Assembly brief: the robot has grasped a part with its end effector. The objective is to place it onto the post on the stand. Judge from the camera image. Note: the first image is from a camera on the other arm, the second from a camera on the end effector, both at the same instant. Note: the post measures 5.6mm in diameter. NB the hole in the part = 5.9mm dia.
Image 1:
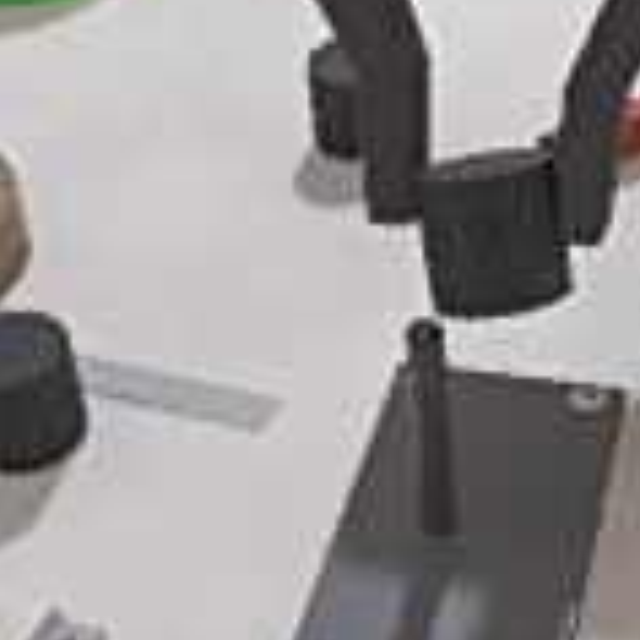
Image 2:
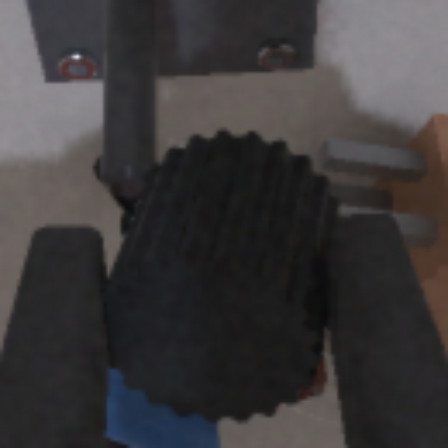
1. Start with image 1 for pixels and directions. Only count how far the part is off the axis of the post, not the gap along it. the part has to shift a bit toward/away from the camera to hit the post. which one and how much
away, 1.0 mm
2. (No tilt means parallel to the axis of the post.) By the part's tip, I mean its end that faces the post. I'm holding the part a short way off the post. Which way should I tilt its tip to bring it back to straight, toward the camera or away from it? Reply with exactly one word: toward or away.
away
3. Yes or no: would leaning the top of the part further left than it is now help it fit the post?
no
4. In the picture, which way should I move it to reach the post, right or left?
left
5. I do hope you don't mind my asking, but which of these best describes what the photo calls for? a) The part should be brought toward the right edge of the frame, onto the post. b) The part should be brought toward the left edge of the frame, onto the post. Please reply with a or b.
b
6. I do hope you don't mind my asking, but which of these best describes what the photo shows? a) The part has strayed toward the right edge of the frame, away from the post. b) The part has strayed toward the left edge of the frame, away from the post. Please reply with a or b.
a
